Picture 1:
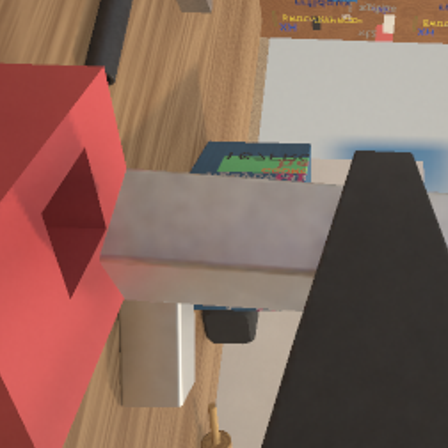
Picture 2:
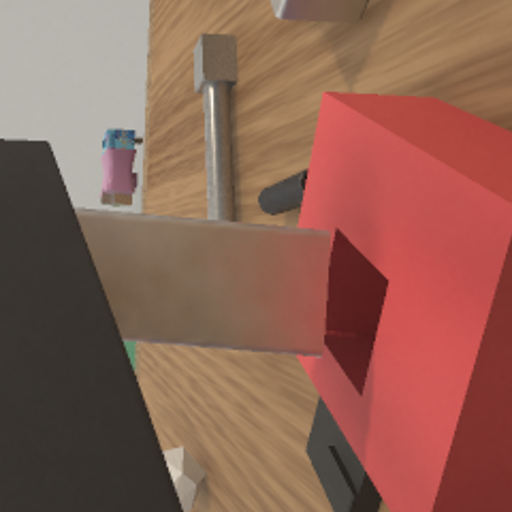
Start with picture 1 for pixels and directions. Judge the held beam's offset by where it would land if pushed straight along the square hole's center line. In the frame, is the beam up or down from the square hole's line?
It's down from the line in the frame.

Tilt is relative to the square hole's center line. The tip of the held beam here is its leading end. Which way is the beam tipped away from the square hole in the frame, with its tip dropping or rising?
rising

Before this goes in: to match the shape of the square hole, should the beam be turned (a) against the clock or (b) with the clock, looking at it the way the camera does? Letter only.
b

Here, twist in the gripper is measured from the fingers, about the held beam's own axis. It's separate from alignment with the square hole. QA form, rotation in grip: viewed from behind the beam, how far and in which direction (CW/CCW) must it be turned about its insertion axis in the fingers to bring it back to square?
30° CW

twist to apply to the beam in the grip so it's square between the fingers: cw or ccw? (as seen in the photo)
cw

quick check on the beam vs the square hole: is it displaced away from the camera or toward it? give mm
away from the camera, 2 mm

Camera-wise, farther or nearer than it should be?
Farther

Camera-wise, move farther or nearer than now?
Nearer
